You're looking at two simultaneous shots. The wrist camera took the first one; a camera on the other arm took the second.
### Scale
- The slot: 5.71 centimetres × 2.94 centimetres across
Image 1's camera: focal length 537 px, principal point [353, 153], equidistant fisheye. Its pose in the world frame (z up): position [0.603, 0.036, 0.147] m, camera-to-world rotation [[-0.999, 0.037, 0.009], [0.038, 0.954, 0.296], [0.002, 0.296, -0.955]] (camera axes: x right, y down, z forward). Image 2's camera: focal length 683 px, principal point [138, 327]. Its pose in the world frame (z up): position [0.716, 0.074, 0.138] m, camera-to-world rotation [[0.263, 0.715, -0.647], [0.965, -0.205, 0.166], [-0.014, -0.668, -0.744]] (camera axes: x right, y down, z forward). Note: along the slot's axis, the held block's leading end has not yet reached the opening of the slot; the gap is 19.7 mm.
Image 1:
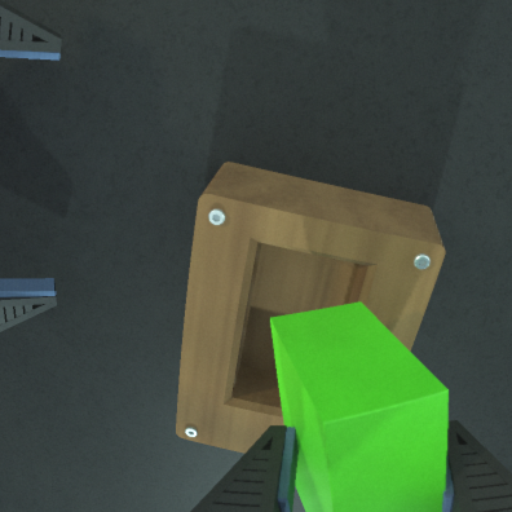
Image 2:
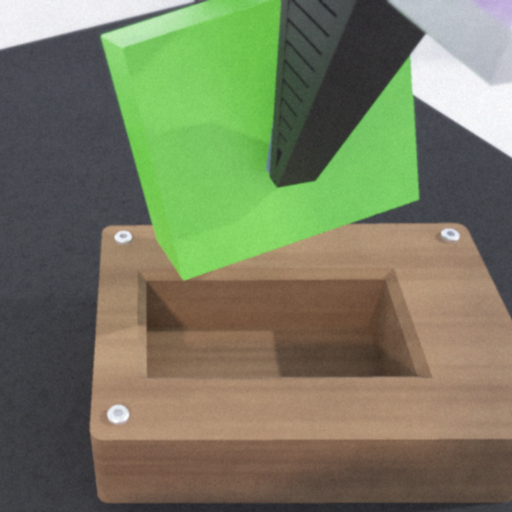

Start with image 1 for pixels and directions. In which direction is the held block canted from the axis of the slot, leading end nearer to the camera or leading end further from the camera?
Further

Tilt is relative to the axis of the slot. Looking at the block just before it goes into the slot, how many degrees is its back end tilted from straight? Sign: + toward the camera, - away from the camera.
+13.0°

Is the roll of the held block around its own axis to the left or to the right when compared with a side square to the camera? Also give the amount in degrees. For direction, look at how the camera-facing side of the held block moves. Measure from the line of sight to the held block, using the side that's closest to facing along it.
19.4 degrees right

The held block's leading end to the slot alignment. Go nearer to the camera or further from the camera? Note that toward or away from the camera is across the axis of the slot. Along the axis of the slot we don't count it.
Nearer

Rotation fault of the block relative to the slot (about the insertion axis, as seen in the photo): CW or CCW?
CCW

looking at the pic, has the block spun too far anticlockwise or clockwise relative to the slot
anticlockwise

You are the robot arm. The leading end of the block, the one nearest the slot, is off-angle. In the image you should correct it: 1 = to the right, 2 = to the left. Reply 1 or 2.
1

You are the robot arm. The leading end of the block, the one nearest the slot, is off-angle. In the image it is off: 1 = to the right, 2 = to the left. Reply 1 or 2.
2
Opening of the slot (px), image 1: [292, 343]
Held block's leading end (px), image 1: [324, 397]
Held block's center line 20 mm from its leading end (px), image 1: [349, 441]
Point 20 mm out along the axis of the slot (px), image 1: [285, 390]
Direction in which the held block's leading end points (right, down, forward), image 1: [-0.33, -0.11, 0.94]
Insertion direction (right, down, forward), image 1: [0.00, -0.30, 0.96]
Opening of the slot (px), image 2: [274, 319]
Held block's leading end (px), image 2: [280, 221]
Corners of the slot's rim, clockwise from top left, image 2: [146, 274], [387, 273], [420, 370], [146, 371]
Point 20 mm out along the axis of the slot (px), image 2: [287, 252]
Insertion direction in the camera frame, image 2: [0.01, 0.67, 0.74]
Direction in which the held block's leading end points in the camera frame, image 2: [0.26, 0.82, 0.50]
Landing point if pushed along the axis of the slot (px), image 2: [268, 288]
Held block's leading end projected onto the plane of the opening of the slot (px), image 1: [327, 350]
